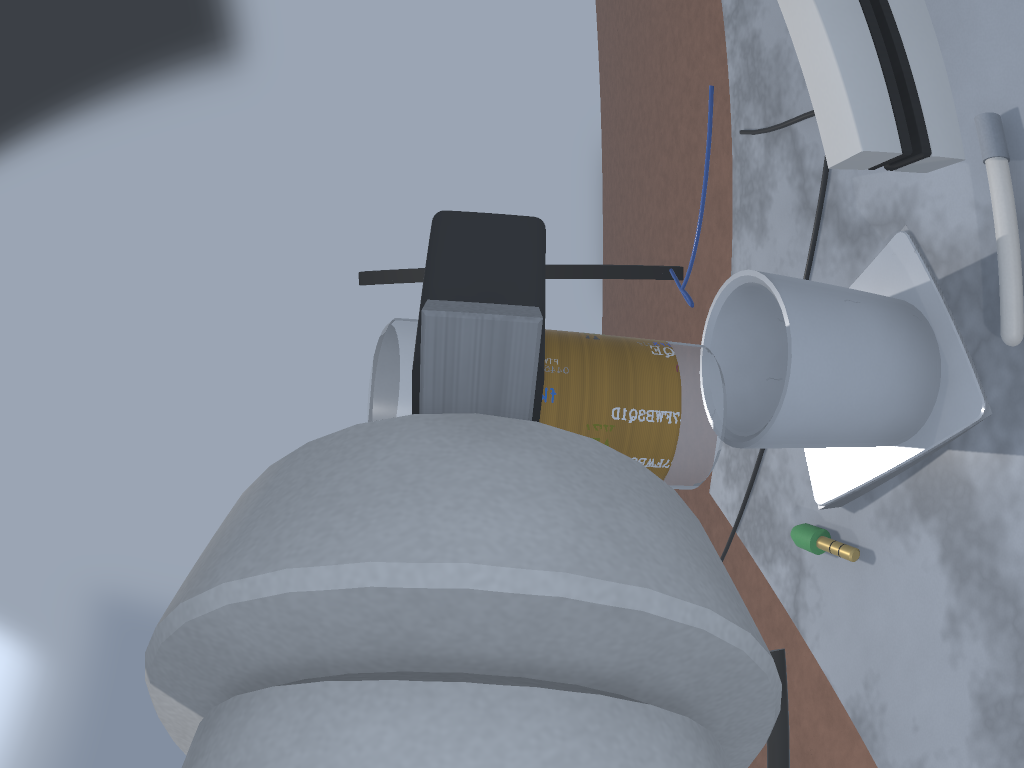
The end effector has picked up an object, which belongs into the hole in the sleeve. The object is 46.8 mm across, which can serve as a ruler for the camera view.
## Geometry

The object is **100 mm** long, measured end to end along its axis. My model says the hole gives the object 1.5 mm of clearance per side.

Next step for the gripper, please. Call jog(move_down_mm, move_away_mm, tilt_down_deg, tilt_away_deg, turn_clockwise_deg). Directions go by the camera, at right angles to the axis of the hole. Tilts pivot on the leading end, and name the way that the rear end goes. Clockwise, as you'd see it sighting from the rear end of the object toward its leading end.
jog(-19.6, -5.7, 2, -5, 0)

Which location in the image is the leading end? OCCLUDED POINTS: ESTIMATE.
(698, 417)

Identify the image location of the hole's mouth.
(739, 358)

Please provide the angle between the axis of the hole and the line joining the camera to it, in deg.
59°

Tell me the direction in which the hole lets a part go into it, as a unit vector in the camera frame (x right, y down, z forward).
[0.99, 0.05, 0.10]

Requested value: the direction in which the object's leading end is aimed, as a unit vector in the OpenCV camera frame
[1.00, 0.08, 0.02]

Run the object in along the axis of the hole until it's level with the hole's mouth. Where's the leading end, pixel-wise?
(727, 418)

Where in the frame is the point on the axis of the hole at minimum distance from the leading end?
(709, 356)
